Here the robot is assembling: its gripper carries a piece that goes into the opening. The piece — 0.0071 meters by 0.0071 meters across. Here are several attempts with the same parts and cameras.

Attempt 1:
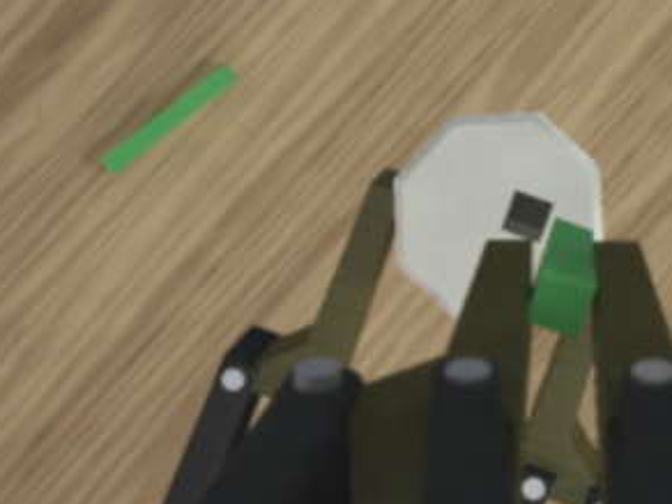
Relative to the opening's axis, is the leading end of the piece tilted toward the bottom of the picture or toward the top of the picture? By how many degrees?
1° up
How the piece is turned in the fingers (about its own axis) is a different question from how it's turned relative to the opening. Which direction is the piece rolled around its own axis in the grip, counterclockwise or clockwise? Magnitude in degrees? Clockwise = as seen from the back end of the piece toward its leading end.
19° clockwise
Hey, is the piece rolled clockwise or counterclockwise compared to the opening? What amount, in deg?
0°
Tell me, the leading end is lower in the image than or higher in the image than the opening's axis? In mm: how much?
2.7 mm lower
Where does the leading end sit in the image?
[567, 243]
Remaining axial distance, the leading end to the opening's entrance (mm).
Can't tell exactly when looking along the axis: probably 0 to 22 mm. A look from the side would settle it.

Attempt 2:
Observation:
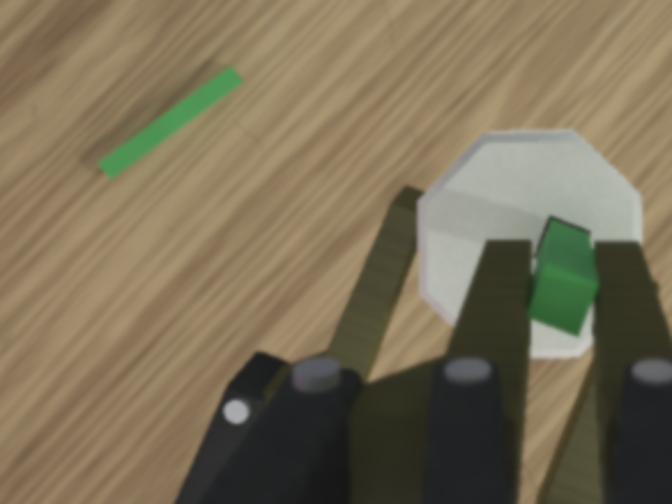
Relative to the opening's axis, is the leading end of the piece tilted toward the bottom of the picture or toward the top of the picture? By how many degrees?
0°
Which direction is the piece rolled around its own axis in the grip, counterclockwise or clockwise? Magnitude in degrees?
21° clockwise
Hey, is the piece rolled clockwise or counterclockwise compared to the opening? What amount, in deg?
0°
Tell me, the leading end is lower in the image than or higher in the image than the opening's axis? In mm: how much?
0.1 mm higher
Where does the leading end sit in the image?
[562, 245]
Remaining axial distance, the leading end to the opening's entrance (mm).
Can't tell exactly when looking along the axis: probably 0 to 5 mm. A look from the side would settle it.

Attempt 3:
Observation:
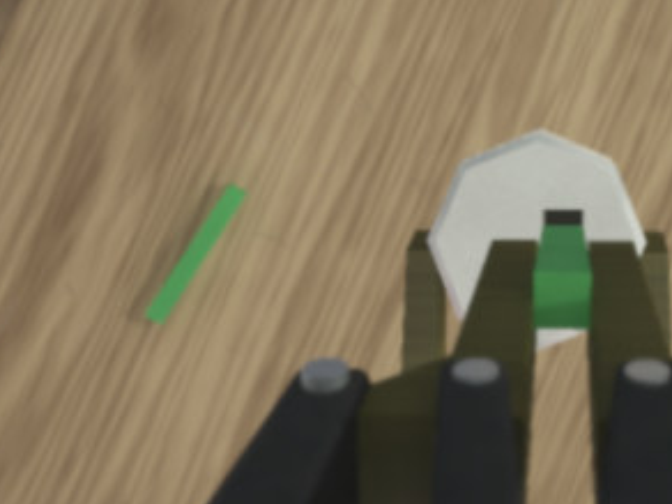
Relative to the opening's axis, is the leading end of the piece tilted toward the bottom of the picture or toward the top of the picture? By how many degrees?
0°
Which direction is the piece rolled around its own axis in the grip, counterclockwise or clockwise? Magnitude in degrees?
0°
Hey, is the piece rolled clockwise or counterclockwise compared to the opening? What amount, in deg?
0°
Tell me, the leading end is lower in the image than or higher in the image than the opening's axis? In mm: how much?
0.0 mm
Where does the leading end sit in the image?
[562, 245]
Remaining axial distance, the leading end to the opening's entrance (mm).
Can't tell exactly when looking along the axis: probably 4 to 26 mm. A look from the side would settle it.
